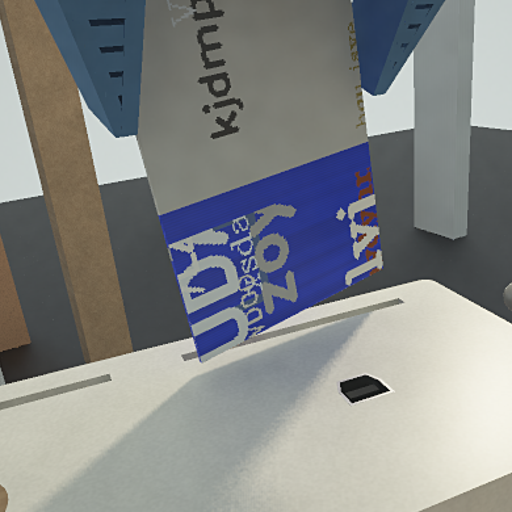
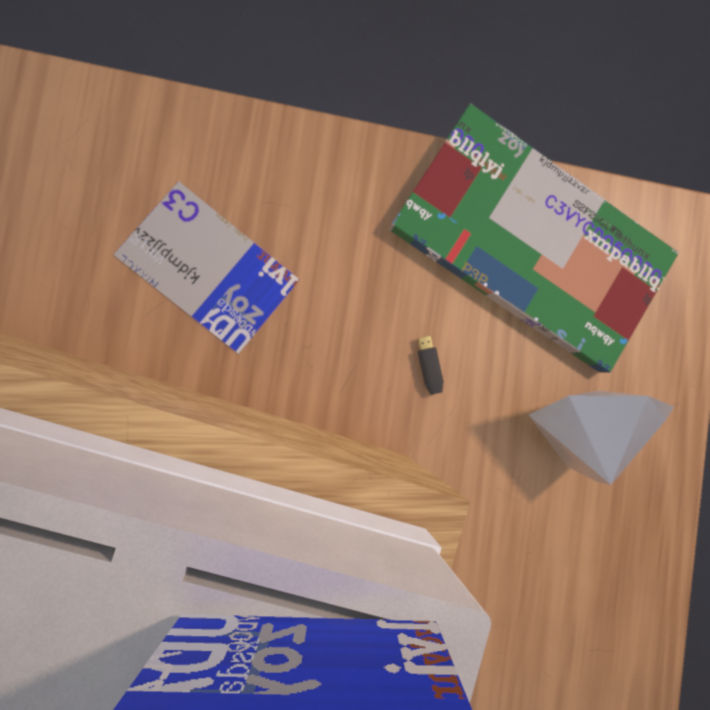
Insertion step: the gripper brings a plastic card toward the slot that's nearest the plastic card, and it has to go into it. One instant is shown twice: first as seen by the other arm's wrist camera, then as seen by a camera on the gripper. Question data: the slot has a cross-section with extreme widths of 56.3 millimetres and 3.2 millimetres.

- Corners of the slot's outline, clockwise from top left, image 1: [180, 355], [398, 298], [405, 302], [184, 361]
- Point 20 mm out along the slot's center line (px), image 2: [312, 657]
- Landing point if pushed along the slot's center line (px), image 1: [302, 328]
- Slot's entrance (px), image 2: [309, 606]
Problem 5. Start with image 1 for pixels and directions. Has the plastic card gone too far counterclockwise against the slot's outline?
Yes
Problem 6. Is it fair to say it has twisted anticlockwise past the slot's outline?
Yes
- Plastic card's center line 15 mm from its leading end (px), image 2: [304, 657]
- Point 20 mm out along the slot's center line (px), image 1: [293, 247]
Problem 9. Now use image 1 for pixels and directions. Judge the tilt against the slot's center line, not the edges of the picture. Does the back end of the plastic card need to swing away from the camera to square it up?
Yes
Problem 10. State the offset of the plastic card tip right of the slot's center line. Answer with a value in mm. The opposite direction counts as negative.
0.5
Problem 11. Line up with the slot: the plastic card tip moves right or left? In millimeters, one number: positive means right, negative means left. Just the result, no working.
-0.5
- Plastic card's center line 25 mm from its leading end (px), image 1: [281, 209]
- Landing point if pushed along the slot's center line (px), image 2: [309, 609]
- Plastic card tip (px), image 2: [309, 619]
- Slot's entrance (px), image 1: [300, 327]
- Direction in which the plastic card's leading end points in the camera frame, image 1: [0.15, 0.89, 0.43]
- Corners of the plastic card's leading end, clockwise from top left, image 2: [188, 613], [429, 620], [429, 624], [188, 618]
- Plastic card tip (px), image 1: [300, 311]
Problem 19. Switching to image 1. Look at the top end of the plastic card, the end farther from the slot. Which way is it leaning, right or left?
Left
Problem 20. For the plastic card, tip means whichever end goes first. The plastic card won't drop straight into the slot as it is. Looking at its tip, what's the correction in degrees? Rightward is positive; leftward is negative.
-5°
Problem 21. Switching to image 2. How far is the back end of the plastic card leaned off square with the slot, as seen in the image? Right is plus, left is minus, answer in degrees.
-5°
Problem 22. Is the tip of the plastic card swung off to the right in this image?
Yes.
